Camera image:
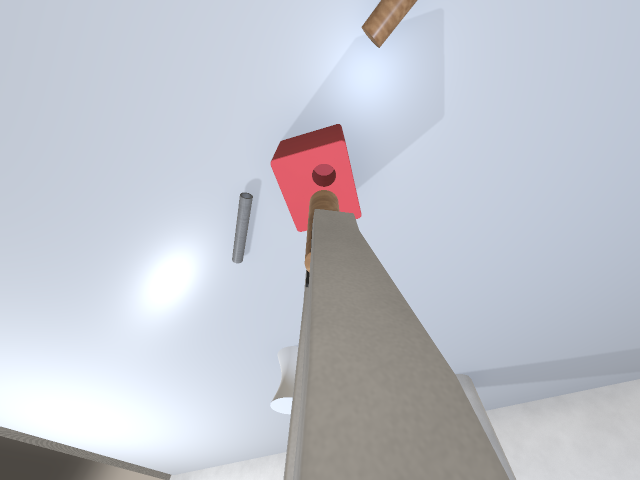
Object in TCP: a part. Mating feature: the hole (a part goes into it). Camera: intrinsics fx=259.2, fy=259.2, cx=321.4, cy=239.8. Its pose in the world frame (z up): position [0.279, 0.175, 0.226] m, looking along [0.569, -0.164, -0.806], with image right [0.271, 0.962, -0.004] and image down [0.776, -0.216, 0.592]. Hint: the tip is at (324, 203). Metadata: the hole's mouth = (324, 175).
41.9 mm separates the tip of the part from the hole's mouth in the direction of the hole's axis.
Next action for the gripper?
It's lined up and straight, so push it straight in.
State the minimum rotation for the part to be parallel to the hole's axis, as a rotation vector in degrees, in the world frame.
[0, 0, 0]
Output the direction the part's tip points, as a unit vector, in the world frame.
[0.00, 0.00, -1.00]
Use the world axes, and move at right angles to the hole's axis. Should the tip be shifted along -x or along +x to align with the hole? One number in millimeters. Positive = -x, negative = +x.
0.0
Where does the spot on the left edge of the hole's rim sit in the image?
(311, 175)
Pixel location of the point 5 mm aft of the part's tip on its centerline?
(324, 207)
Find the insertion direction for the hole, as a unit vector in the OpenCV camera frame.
[0.00, -0.59, 0.81]
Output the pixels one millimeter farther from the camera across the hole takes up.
1.3
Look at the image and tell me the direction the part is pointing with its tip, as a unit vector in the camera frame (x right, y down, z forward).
[0.00, -0.59, 0.81]
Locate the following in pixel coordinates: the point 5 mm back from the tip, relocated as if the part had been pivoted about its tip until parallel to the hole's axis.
(324, 207)
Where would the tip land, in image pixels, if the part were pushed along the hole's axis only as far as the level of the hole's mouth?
(323, 175)
